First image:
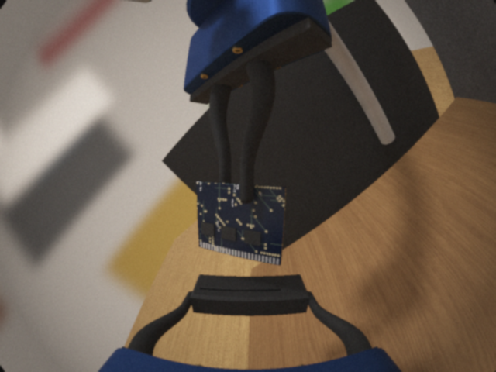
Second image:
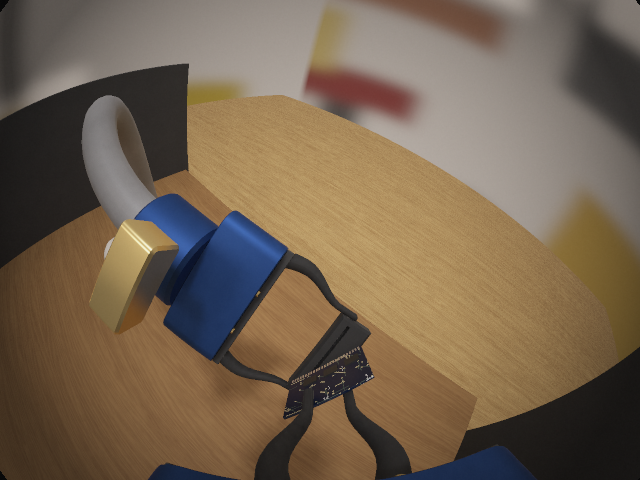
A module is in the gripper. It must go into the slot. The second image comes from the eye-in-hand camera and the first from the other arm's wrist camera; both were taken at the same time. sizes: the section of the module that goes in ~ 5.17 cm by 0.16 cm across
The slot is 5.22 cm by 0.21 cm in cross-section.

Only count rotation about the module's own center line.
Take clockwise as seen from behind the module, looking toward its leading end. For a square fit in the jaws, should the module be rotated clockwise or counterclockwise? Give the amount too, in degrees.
clockwise, 28°
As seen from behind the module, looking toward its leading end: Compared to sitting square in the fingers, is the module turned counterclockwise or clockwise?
counterclockwise
